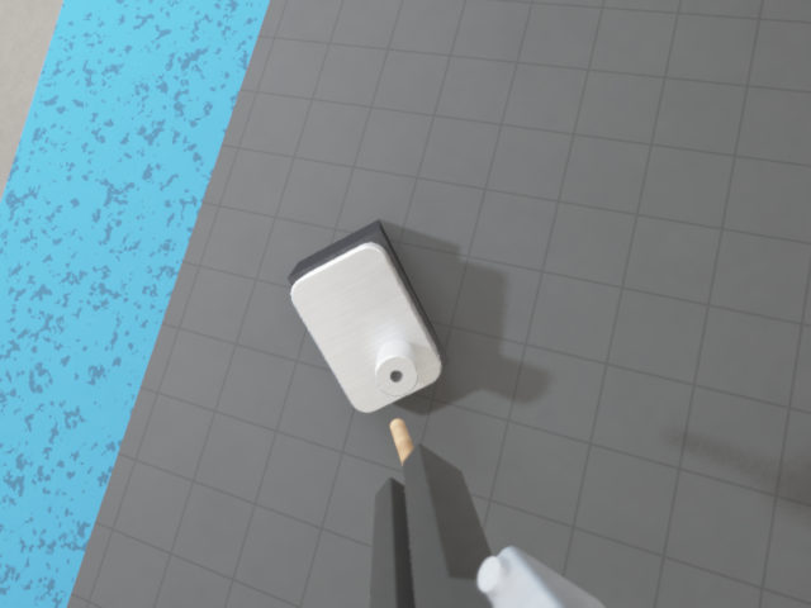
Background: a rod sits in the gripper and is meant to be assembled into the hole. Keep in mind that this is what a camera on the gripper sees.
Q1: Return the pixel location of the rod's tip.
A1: (397,425)

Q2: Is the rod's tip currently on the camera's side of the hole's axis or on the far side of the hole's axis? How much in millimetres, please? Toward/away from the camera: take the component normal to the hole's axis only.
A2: Far side, 0.4 mm

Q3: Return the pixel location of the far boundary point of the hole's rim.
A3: (396,382)

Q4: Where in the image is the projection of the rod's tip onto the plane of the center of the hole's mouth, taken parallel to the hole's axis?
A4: (397,377)

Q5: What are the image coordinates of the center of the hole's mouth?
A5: (396,376)

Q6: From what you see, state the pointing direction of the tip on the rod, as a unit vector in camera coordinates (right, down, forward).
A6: [-0.18, -0.25, 0.95]

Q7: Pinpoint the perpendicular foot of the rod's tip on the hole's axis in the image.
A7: (395,424)

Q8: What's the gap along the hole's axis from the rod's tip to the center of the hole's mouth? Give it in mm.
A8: 44.8 mm

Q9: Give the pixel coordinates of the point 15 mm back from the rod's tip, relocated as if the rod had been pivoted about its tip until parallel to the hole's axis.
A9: (397,448)

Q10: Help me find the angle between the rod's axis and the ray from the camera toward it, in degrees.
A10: 31°

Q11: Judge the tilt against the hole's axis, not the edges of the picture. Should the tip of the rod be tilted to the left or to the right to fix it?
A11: The tip should be tilted to the right.

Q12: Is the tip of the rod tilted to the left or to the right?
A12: The tip is tilted to the left.

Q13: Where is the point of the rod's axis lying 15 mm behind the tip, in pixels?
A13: (406,450)
